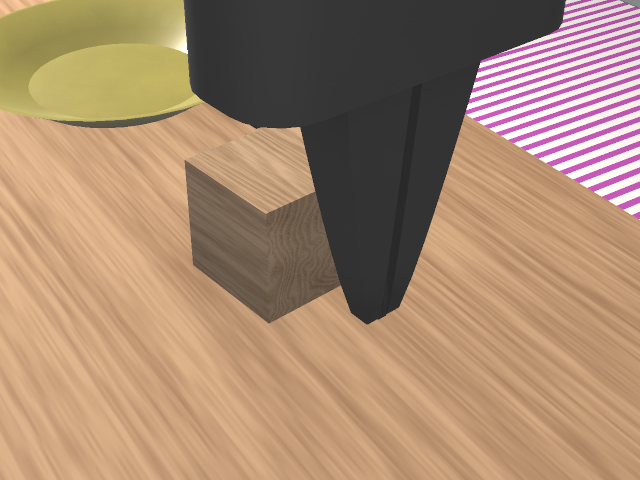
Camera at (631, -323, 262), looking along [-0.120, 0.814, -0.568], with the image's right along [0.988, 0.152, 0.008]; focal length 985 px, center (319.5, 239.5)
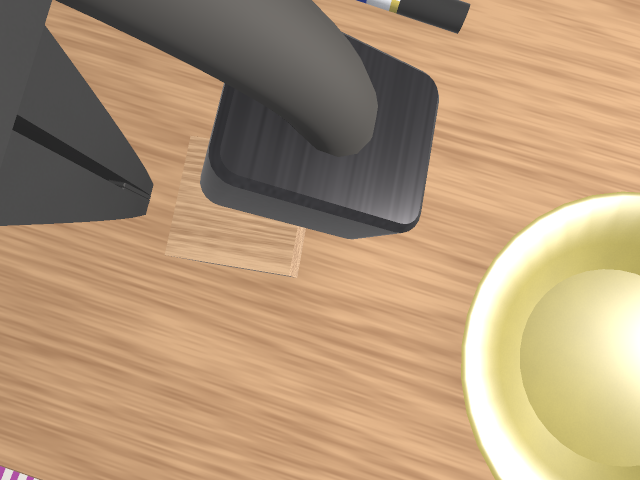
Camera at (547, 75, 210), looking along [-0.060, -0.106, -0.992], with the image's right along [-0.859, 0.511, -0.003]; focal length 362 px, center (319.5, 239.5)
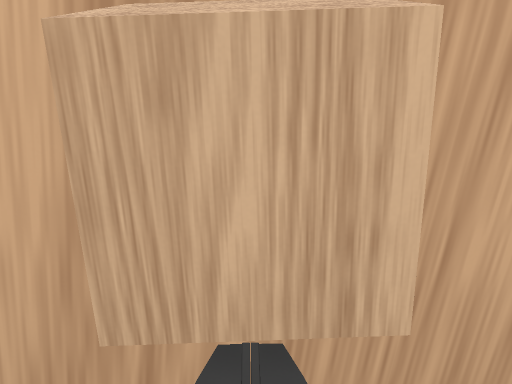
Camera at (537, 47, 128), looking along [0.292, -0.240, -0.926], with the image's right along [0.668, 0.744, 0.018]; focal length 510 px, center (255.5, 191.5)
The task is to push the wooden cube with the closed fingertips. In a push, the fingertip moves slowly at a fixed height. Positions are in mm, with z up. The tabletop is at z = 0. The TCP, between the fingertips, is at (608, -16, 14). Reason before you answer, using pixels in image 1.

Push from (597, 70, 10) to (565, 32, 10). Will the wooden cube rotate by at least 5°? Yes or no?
Center of mass: (277, 218)
Path: (371, 205) to (290, 244)
The line of the push goes through the center of mass.
That leaves almost no lever to turn it.
Answer: No
